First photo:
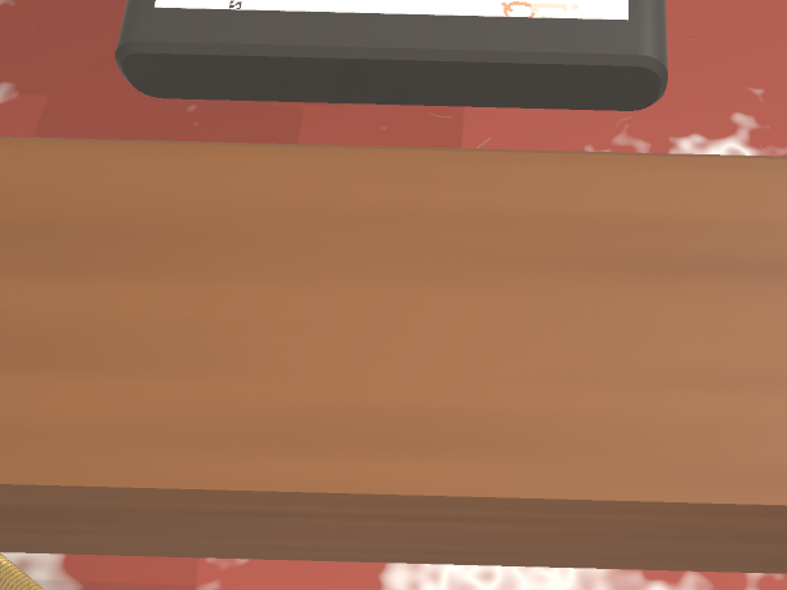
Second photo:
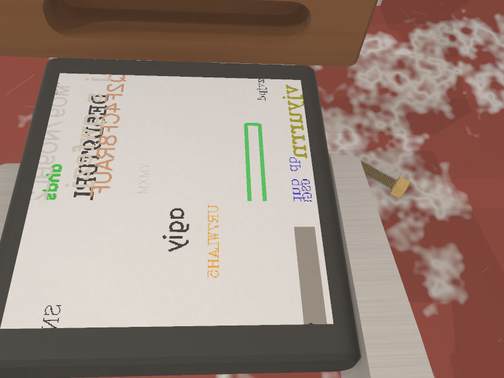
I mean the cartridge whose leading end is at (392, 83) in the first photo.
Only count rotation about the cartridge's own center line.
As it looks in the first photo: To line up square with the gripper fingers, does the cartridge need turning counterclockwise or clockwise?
Clockwise
